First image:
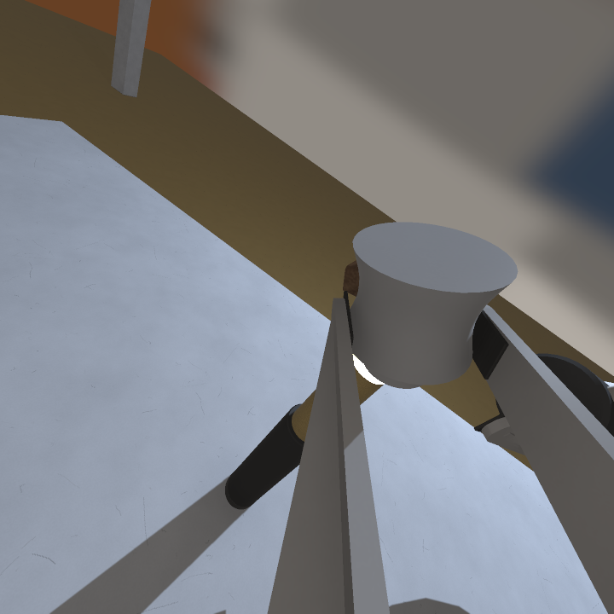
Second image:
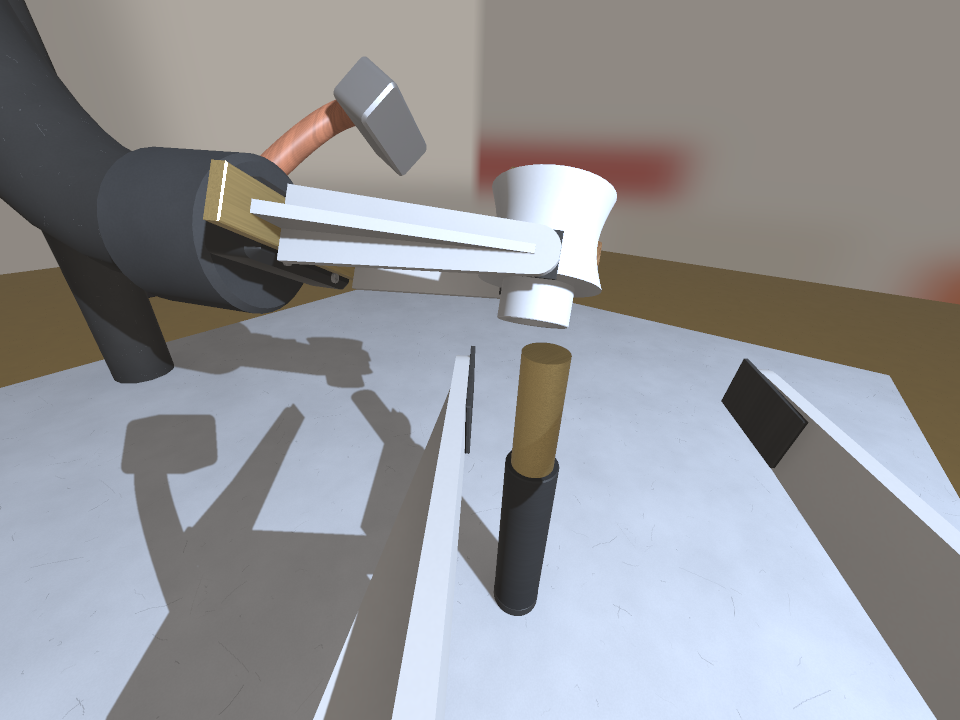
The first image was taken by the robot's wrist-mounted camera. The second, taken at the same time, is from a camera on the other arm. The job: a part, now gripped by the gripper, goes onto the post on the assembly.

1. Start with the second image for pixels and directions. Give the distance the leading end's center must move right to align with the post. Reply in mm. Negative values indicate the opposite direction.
7
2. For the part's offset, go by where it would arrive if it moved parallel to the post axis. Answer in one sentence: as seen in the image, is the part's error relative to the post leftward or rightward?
Its error is leftward.
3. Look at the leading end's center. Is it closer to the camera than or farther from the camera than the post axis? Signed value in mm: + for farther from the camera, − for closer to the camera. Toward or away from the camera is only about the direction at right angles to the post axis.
-2
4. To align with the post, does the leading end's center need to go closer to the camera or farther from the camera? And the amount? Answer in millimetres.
farther, 2 mm
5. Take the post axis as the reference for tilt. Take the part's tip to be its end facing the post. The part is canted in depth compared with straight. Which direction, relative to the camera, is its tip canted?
Toward the camera
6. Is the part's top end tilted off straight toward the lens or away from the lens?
Away from the lens, 27 degrees.
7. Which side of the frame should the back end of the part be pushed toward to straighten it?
Left
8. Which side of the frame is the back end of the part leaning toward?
Right
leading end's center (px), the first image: (396, 361)
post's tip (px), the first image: (370, 364)
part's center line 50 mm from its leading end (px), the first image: (429, 252)
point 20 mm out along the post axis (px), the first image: (398, 337)
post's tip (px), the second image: (546, 352)
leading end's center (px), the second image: (532, 323)
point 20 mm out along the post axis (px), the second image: (552, 307)
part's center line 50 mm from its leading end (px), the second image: (552, 198)
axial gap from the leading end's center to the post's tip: 13 mm
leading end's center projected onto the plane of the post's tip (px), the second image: (529, 353)
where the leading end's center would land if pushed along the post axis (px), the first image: (376, 378)
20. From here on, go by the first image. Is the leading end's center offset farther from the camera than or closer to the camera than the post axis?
closer
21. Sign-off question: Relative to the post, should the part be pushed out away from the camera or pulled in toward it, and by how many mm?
Out away from the camera, 4 mm
